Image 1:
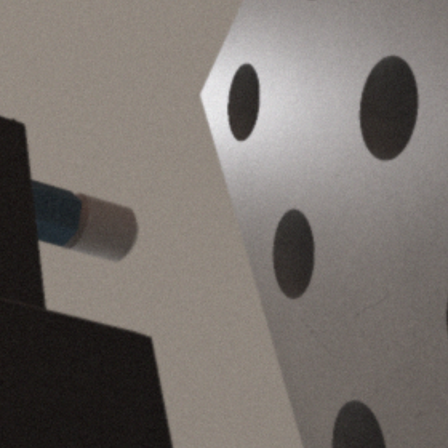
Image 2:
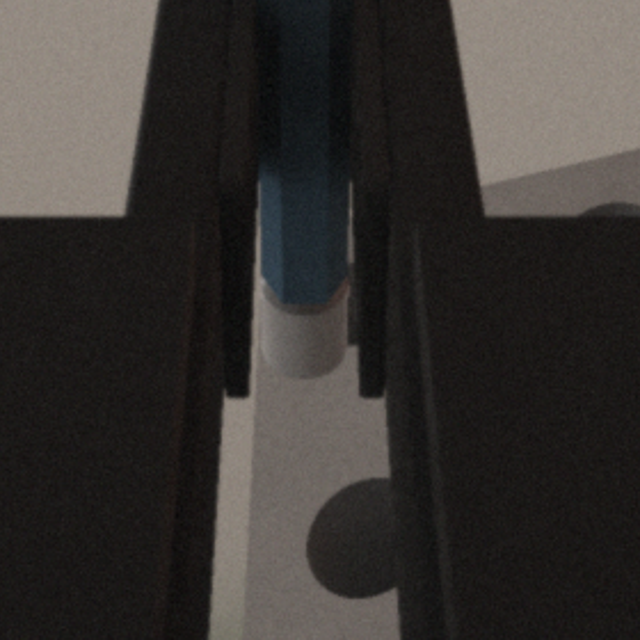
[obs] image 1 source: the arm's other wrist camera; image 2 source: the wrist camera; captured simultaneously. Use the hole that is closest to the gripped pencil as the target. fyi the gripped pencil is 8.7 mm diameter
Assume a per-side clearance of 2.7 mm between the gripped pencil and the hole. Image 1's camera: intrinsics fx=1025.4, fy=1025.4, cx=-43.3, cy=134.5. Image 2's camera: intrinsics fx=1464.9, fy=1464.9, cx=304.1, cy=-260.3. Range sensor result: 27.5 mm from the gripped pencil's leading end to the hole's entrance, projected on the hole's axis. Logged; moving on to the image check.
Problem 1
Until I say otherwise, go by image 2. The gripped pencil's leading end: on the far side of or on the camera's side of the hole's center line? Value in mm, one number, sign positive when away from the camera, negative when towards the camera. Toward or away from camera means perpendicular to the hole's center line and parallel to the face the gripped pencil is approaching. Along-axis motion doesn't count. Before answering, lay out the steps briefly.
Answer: Image 2: leading end at (304, 352), hole at (367, 536)
Image 1: leading end at (125, 236), hole at (292, 253)
Let g be the gap along the axis, d the offset away from image 2's camera, and s the offset to the right in image 2
s ≈ 1.7 mm
In image 2 it looks 17.4 mm out along the axis: 0.63 g + 0.78 d - 0.01 s = 17.4
In image 1 it looks 24.3 mm out along the axis: 0.9 g + 0.37 d - 0.24 s = 24.3
Solving: g = 27.4 mm, d = 0.2 mm
Answer: +0.2

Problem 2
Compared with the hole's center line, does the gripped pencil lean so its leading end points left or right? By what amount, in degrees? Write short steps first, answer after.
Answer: Leading end at (304, 352)
30 mm back along its center line: (304, 114)
If it were straight, that would be at (206, 129)
The difference has a component of 94.8 px right
At about 10.79 px/mm, that's 94.8 / 10.79 = 8.8 mm
Its rear end leans asin(8.8 / 30) = 17° that way, so its leading end points left
Answer: Left, 17°

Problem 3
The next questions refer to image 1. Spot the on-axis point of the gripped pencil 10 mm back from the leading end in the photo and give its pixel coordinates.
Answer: (69, 219)

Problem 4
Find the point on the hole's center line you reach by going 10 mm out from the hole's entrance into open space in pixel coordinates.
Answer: (232, 250)

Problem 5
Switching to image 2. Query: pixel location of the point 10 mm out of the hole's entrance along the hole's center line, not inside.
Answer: (340, 475)

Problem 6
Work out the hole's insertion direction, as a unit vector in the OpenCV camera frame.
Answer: [0.30, 0.86, 0.40]

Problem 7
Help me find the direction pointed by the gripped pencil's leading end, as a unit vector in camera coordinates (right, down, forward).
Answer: [0.00, 0.91, 0.41]

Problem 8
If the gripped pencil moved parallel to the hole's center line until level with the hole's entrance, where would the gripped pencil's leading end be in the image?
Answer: (381, 527)

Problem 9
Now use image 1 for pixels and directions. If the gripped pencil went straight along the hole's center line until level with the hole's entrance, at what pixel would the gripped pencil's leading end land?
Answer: (295, 244)

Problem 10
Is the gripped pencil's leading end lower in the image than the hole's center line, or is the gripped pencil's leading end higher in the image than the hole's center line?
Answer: Higher

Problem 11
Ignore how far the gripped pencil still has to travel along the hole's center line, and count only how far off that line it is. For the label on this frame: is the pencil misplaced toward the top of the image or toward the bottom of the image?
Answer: Top
